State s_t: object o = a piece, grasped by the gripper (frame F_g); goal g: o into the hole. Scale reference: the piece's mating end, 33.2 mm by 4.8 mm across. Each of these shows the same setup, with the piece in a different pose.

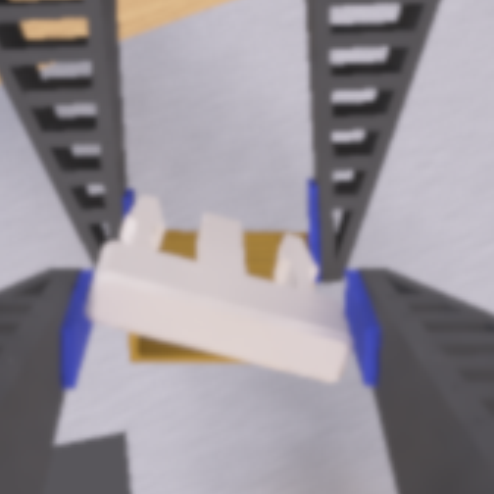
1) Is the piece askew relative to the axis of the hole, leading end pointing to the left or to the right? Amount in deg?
Left, 1°
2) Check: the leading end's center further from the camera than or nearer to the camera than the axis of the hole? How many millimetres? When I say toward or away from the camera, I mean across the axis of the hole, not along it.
Nearer, 32 mm
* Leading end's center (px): (219, 228)
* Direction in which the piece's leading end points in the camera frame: [-0.07, -0.22, 0.97]

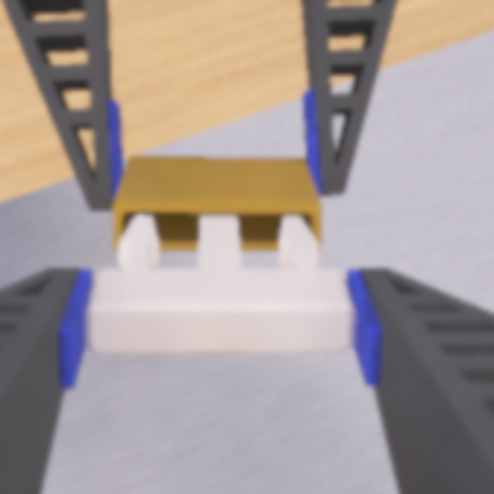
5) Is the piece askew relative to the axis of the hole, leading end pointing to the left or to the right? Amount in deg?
0°
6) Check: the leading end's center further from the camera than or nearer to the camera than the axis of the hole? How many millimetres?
0 mm
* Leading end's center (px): (218, 228)
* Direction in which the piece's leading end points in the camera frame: [-0.08, -0.22, 0.97]

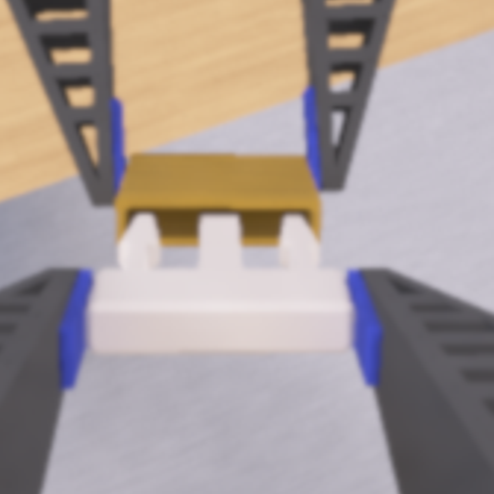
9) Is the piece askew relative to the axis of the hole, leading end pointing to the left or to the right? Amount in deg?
0°
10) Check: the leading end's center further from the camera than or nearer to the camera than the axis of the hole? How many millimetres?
0 mm
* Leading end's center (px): (219, 228)
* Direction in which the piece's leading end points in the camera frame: [-0.07, -0.22, 0.97]

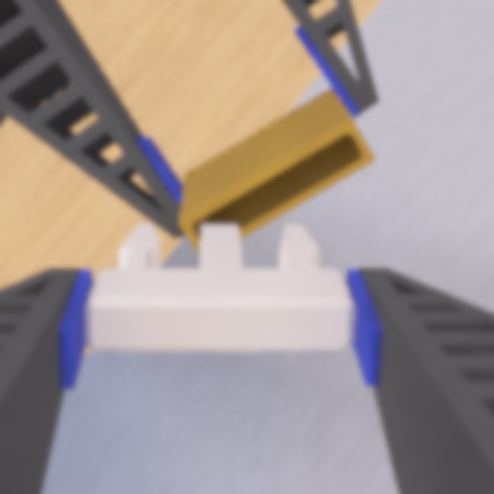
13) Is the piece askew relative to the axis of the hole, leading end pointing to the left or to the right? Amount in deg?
0°
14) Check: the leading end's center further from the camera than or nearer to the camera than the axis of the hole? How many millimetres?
Further, 6 mm
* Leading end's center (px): (219, 237)
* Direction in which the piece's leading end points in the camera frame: [-0.07, -0.17, 0.98]

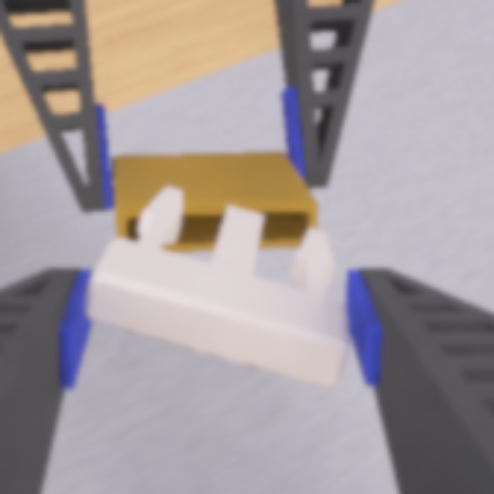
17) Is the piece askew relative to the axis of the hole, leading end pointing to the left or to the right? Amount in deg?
Right, 13°
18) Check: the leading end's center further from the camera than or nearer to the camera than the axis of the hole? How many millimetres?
Nearer, 2 mm
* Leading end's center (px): (242, 221)
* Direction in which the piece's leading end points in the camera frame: [0.04, -0.27, 0.96]
